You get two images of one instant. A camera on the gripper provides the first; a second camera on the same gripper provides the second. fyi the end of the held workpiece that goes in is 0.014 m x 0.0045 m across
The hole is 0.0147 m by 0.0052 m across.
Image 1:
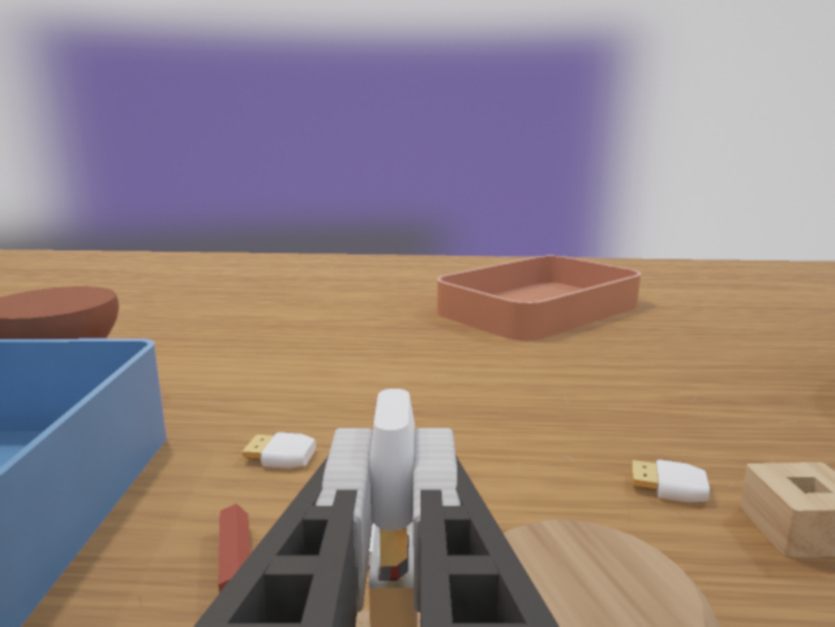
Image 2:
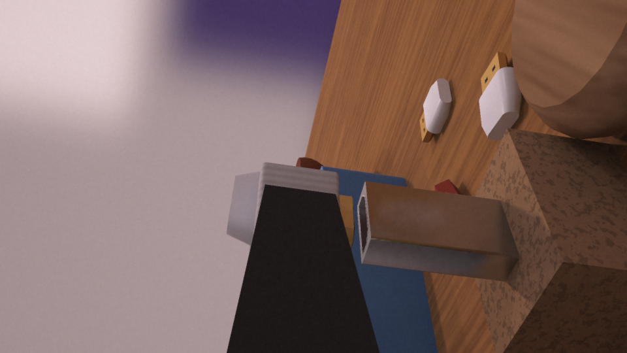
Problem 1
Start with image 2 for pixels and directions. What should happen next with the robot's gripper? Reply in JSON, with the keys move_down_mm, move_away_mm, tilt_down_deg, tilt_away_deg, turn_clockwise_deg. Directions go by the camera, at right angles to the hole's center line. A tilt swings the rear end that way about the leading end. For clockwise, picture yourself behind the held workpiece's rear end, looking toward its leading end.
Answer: {"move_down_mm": 0.0, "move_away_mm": 0.1, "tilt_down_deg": 0, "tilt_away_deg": -1, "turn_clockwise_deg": 0}
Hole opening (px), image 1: [394, 552]
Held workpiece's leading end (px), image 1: [395, 540]
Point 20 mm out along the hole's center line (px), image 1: [393, 453]
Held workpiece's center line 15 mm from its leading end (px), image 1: [393, 466]
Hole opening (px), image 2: [363, 221]
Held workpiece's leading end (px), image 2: [351, 219]
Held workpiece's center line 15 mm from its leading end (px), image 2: [282, 210]
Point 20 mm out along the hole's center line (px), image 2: [271, 209]
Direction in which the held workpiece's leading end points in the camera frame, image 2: [0.98, 0.14, 0.11]
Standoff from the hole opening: 3 mm
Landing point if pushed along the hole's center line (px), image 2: [363, 221]
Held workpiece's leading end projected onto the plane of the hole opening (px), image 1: [395, 552]
